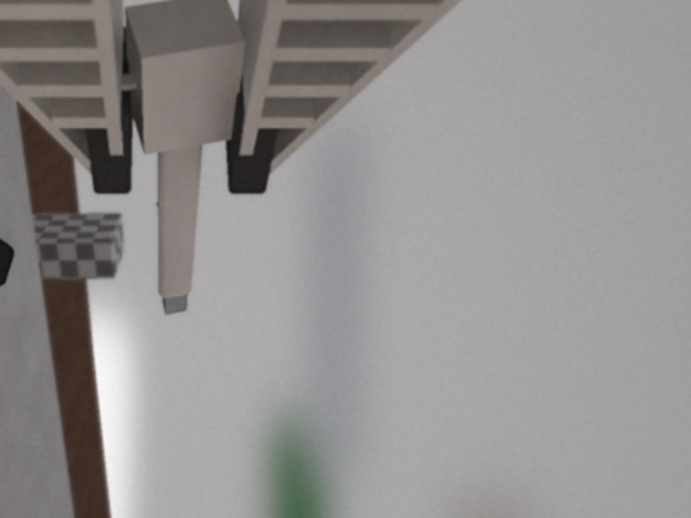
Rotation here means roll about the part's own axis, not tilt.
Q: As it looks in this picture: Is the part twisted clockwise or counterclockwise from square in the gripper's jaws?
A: Counterclockwise
